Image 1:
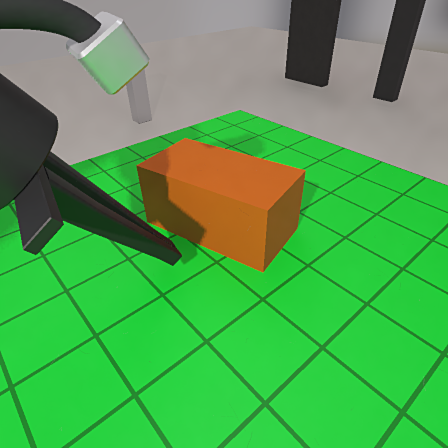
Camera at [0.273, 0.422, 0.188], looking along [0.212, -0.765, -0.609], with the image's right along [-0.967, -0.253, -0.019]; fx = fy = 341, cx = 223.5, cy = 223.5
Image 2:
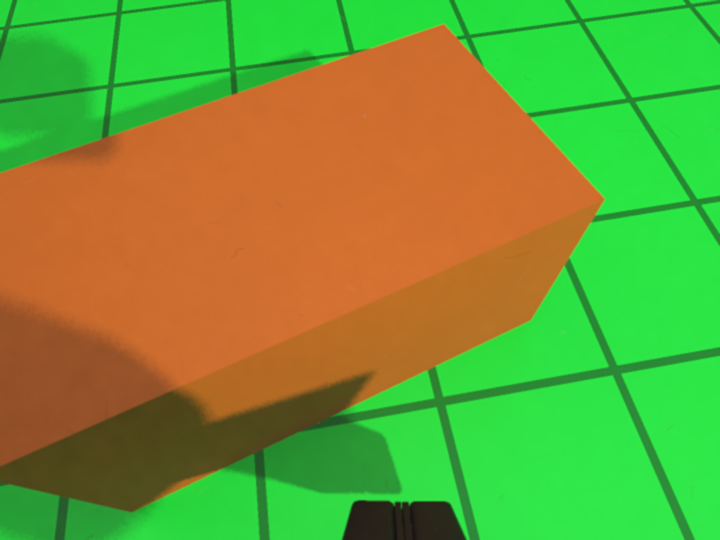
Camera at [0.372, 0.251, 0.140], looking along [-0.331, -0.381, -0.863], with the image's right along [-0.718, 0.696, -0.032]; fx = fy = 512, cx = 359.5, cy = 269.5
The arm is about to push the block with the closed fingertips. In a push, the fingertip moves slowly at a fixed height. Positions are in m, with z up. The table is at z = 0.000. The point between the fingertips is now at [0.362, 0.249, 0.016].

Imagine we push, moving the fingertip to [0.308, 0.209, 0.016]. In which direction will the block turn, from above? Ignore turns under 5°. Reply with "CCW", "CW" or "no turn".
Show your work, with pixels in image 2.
The push goes from [401, 524] to [429, 262].
In image 2, it goes mostly up.
The center of mass is at [289, 265]. Projected to the push's height, it's at [296, 289].
The push's line passes right of the center of mass.
Pushing up, right of the center of mass, turns it counterclockwise.
Answer: CCW
